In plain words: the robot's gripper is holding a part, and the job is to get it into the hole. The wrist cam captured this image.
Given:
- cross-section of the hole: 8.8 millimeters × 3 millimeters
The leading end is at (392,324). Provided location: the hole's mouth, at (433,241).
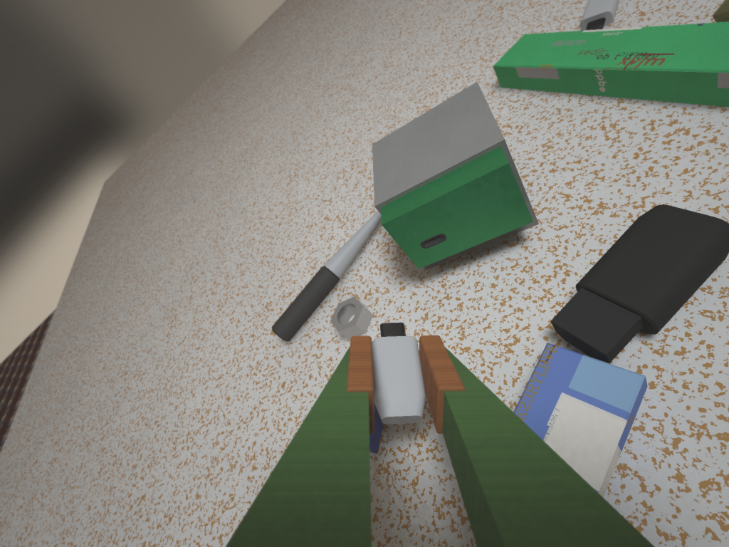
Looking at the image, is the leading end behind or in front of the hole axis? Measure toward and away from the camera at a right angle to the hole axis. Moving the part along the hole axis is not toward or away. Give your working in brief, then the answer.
Leading end at (392,324), hole at (433,241)
Gap along the axis ≈ 32.1 mm
Pushed straight in, it lands at (387,255)
Its miss has a component of 8.6 px away from the viewer
Scale that way ≈ 1.8 px/mm
Offset = 8.6 / 1.8 = 4.8 mm
Answer: Behind
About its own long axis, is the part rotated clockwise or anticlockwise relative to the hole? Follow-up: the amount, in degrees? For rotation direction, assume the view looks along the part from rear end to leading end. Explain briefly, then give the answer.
Across its leading end, its midline runs from (380,324) to (404,323)
Matched to the hole, that would run from (381,328) to (402,320)
So it's rolled about 33° clockwise
Answer: 33 deg clockwise
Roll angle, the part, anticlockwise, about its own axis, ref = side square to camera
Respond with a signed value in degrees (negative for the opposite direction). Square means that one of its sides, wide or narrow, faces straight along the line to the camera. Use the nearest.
-6
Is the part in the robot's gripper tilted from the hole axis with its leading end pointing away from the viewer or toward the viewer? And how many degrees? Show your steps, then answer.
If it were straight, the part would be seen about 57° from end-on
It's seen about 56° from end-on
Its rear end leans 57 - 56 = 1° toward the viewer, so its leading end points away from the viewer
Answer: 1 deg away
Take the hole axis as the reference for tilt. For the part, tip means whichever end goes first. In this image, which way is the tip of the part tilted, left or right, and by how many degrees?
Left, 2 degrees
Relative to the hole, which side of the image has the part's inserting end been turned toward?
Left
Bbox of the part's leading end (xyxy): [380, 321, 404, 326]
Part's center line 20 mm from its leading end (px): (397,379)
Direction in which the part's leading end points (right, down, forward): [-0.04, -0.74, 0.67]
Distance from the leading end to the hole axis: 18.7 mm
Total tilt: 2 deg
